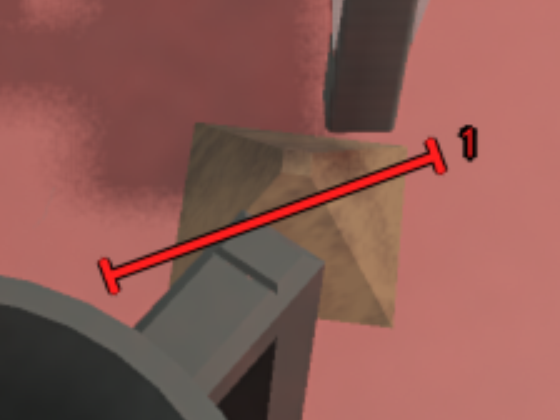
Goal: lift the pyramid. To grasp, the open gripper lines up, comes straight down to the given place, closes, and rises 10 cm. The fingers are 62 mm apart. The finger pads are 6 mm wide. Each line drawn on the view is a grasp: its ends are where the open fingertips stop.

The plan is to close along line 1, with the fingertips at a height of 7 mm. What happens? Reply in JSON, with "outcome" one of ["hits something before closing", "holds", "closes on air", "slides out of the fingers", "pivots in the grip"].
{"outcome": "slides out of the fingers"}
